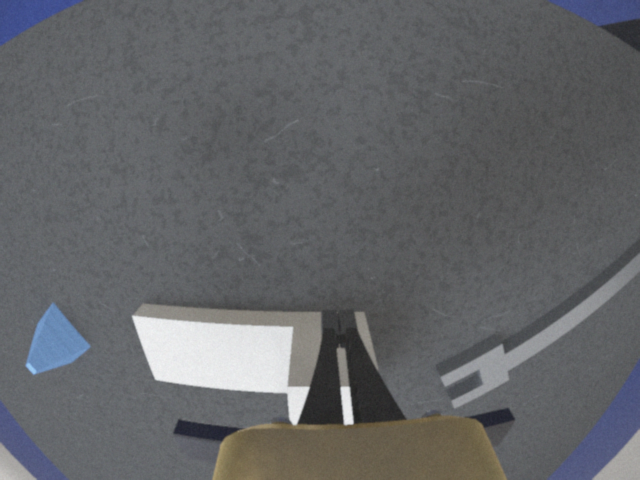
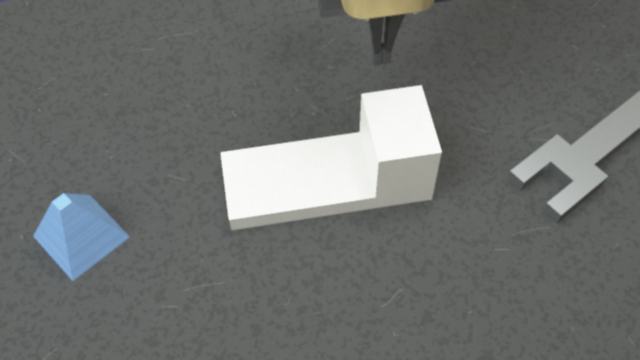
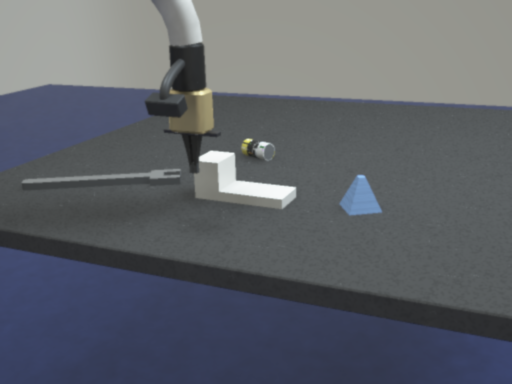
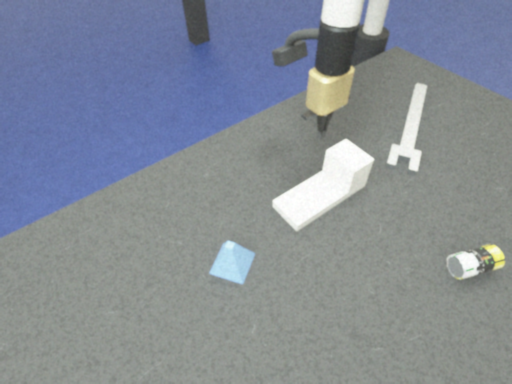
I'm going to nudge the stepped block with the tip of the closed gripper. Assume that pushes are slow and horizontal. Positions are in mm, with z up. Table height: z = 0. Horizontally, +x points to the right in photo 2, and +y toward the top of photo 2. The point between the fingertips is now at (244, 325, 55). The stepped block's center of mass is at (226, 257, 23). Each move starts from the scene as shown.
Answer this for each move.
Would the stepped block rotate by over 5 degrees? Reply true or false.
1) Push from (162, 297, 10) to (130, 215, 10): true
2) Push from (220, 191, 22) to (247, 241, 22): true
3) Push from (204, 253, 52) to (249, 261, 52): false
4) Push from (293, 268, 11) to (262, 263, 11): false
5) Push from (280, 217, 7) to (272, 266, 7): true
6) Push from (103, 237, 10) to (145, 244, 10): false
